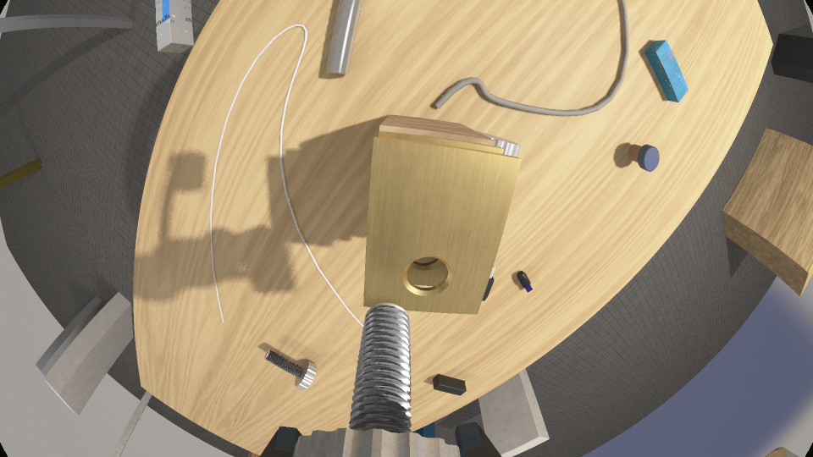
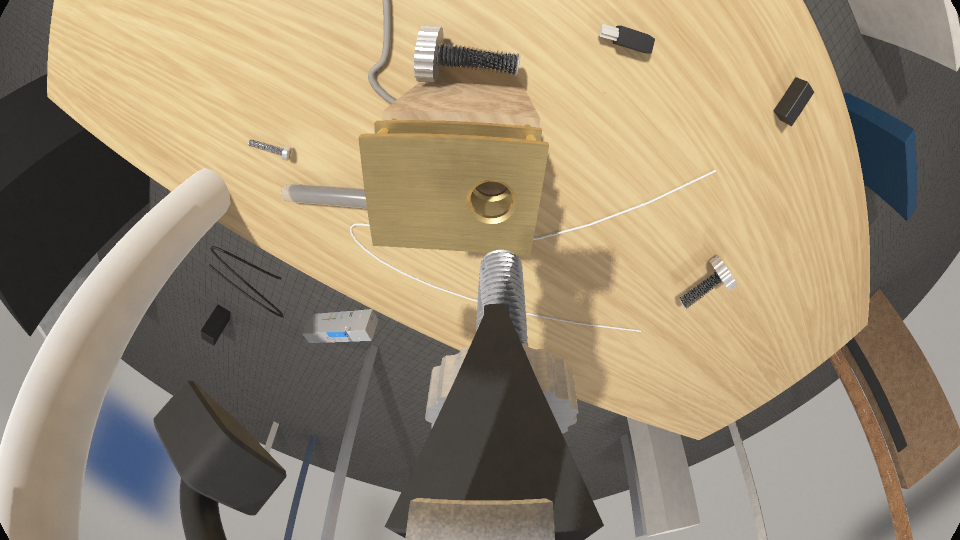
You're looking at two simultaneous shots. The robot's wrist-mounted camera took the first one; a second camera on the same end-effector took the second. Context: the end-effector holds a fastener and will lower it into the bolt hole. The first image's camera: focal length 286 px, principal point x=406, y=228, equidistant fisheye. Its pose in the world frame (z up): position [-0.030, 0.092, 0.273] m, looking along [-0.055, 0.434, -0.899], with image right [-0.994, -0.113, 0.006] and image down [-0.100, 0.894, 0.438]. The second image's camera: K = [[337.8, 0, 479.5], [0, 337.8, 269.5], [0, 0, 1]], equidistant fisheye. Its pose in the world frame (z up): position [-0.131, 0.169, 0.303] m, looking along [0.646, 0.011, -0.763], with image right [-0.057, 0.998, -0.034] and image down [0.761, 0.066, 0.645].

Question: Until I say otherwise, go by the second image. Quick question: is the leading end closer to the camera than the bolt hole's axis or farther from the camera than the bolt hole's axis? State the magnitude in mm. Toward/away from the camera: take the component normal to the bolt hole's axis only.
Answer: Farther, 19 mm
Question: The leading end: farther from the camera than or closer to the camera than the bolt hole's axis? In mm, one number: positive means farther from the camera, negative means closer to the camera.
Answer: 19
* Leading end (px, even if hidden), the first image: x=387, y=318
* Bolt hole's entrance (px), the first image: x=427, y=276
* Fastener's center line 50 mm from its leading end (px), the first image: x=380, y=422
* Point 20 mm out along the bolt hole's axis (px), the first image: x=430, y=302
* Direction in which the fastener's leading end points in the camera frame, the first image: [0.00, -0.43, 0.90]
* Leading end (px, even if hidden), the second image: x=500, y=265
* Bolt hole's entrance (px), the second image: x=491, y=202
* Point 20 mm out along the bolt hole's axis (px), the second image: x=491, y=224
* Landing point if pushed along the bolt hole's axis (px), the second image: x=500, y=233
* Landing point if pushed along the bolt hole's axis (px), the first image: x=389, y=283
